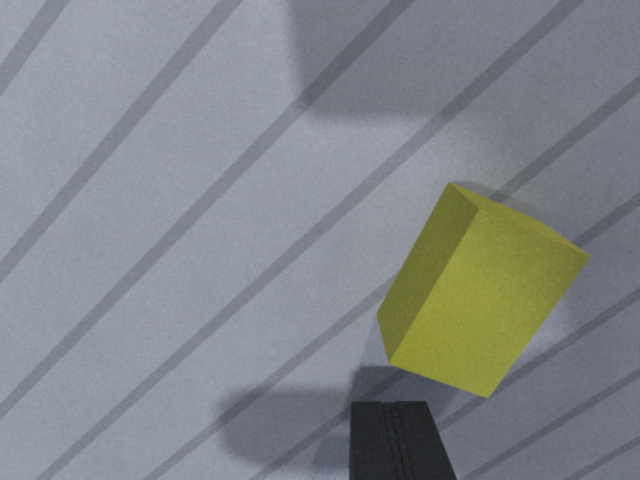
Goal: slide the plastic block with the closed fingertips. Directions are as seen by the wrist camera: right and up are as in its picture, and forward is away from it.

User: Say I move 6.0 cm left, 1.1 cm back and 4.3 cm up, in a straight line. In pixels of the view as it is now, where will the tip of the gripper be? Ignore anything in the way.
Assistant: (147, 281)

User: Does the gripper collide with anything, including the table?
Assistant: No

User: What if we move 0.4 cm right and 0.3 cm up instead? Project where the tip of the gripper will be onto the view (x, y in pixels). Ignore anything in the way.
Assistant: (402, 425)

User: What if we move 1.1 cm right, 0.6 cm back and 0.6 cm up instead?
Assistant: (435, 423)
